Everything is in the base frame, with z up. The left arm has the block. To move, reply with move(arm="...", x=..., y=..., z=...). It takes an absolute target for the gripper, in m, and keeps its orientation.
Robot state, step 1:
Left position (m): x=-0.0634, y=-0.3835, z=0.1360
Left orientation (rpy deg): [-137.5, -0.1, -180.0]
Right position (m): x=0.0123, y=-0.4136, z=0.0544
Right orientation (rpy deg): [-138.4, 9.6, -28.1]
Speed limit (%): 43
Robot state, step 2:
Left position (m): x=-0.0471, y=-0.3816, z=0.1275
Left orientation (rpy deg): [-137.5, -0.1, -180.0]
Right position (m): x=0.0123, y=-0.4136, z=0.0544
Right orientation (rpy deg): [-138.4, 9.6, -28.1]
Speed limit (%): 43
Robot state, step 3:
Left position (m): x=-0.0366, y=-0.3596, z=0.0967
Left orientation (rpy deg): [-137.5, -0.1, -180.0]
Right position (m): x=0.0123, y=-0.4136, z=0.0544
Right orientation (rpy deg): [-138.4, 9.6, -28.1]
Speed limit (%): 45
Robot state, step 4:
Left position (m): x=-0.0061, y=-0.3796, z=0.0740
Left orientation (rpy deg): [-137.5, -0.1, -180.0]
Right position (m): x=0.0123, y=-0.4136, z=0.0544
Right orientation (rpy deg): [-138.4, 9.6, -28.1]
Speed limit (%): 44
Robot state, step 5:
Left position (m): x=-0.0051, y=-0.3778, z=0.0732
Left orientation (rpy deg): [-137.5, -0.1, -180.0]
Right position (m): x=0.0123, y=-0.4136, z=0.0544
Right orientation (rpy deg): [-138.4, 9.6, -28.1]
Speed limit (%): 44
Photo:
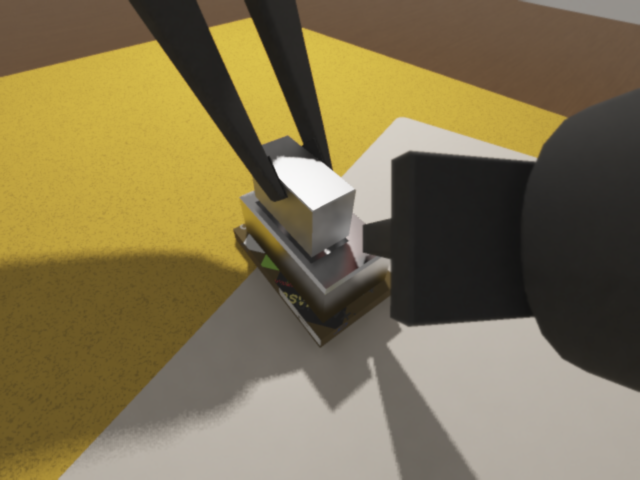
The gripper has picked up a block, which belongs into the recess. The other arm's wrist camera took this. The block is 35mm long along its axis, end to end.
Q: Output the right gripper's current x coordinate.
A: 0.0123 m

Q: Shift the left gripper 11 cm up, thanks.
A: move(arm="left", x=-0.0051, y=-0.3778, z=0.1832)

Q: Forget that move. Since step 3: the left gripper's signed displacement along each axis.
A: x=0.0315, y=-0.0182, z=-0.0235

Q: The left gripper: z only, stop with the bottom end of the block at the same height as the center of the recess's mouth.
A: move(arm="left", x=-0.0051, y=-0.3778, z=0.0689)
